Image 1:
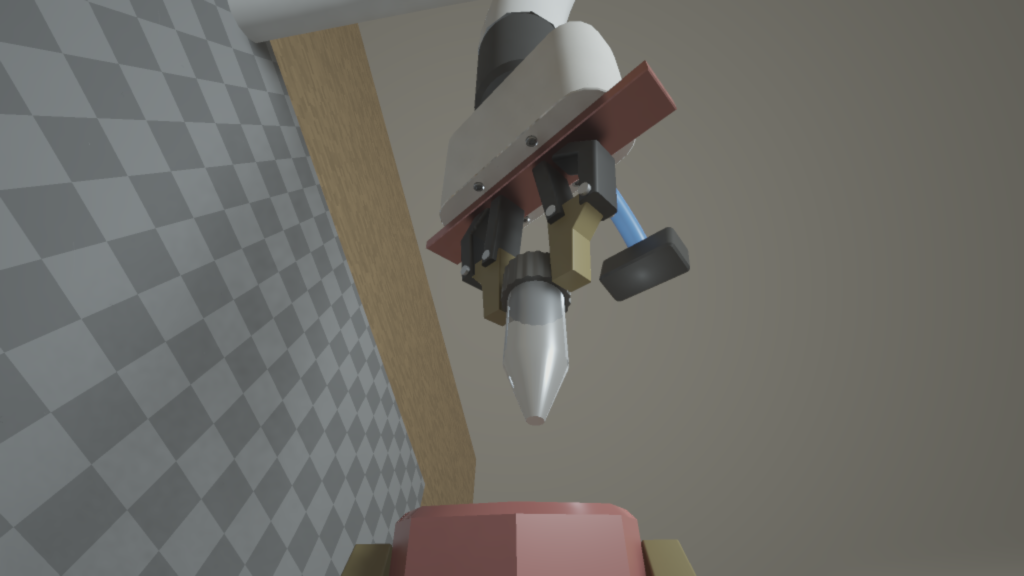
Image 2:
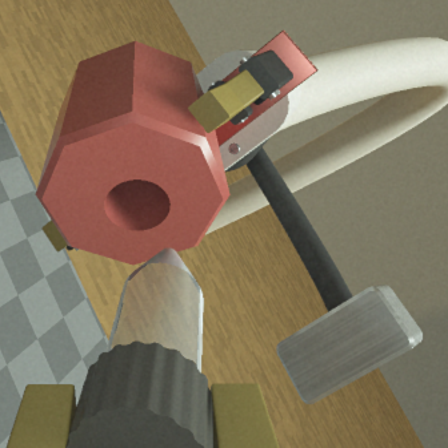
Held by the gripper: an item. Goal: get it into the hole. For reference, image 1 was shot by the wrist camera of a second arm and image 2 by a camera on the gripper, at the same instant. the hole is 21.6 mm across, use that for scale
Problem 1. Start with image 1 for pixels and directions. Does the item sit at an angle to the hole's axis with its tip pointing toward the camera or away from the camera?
toward

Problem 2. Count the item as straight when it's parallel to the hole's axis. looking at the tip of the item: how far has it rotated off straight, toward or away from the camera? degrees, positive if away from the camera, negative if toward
-15°

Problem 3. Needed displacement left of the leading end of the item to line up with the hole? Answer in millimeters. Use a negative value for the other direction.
+6.7

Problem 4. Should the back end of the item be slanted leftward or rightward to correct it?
It should be slanted leftward.

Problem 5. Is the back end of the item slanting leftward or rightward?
It slants rightward.

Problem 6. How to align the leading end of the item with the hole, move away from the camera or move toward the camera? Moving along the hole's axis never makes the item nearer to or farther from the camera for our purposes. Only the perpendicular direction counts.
away

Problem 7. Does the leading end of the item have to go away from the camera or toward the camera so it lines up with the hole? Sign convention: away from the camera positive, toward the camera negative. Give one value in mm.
+6.4
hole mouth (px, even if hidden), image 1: (512, 510)
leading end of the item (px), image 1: (535, 420)
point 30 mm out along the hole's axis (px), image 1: (511, 397)
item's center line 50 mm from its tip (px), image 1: (535, 297)
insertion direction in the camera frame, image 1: [0.01, 0.83, -0.56]
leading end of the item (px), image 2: (168, 255)
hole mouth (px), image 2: (137, 205)
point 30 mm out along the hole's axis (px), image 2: (136, 280)
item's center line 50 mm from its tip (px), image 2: (146, 406)
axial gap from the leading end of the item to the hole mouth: 21.1 mm
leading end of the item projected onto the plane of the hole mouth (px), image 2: (165, 205)
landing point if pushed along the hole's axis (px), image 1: (539, 508)
